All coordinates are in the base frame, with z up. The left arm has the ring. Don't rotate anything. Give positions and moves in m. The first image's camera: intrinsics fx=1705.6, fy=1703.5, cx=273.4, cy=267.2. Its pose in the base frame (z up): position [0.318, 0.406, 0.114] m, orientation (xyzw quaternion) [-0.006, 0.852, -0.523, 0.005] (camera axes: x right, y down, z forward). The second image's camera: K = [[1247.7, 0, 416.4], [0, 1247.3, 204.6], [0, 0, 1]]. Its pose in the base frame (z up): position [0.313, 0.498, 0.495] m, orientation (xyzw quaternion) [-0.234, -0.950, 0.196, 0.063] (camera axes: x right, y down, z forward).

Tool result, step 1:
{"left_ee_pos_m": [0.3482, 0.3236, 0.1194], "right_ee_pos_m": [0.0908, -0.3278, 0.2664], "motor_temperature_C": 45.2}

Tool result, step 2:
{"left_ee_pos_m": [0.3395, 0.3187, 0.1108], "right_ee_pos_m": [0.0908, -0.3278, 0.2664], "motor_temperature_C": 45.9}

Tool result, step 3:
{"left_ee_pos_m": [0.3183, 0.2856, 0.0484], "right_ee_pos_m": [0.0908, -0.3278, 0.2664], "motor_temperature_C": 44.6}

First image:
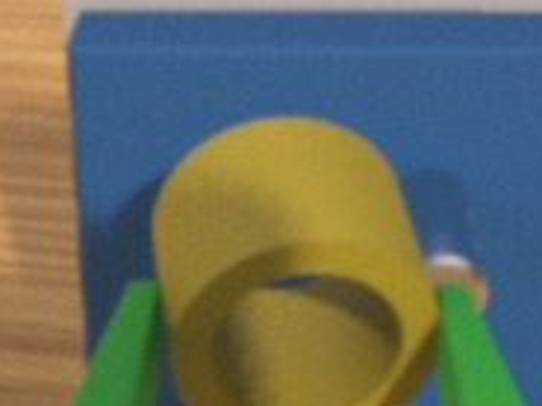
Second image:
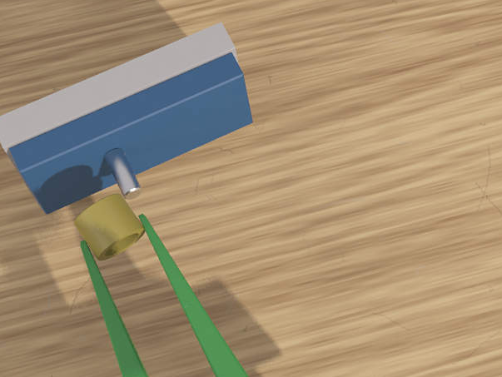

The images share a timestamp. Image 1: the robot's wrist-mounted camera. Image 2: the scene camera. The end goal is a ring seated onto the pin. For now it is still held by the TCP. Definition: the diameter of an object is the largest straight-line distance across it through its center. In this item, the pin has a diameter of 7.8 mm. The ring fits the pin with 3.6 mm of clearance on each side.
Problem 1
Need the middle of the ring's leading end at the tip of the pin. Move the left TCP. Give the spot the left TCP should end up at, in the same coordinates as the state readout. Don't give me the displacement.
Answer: [0.3036, 0.2815, 0.0390]

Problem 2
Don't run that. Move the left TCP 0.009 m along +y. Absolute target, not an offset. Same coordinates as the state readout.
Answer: [0.3183, 0.2946, 0.0484]

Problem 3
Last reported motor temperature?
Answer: 44.6 C
